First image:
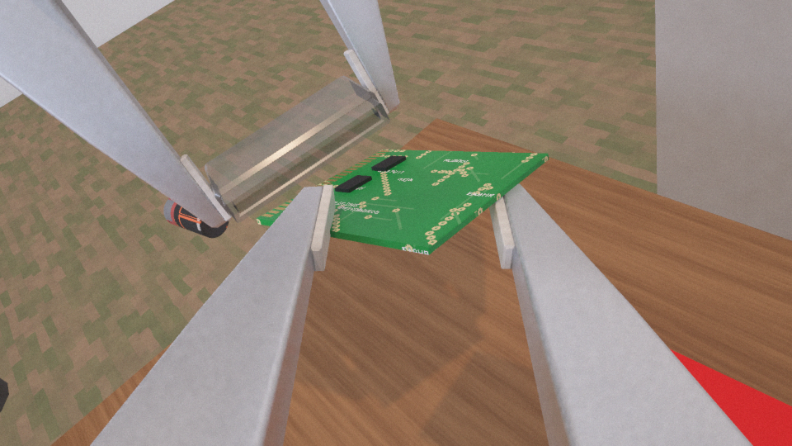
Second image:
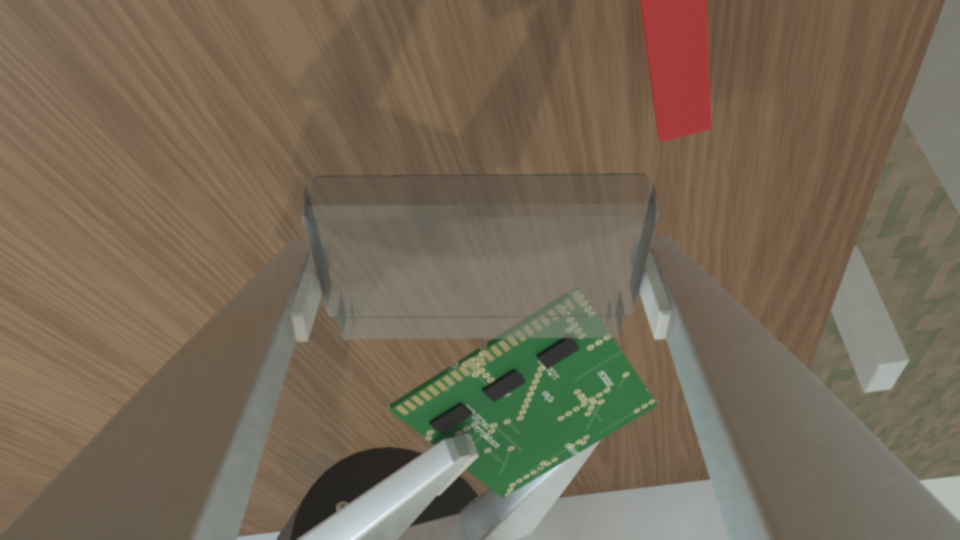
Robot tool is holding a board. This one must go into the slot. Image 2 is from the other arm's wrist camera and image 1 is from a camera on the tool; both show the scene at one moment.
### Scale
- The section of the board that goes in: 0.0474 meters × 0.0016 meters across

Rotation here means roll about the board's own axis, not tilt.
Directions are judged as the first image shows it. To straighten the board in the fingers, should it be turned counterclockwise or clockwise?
clockwise
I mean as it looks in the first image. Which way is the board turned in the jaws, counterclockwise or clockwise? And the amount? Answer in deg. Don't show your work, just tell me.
counterclockwise, 17 degrees
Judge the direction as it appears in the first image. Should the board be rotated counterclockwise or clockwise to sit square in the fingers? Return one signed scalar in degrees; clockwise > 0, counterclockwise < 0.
+17
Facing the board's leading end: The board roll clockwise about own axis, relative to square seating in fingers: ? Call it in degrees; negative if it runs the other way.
+17
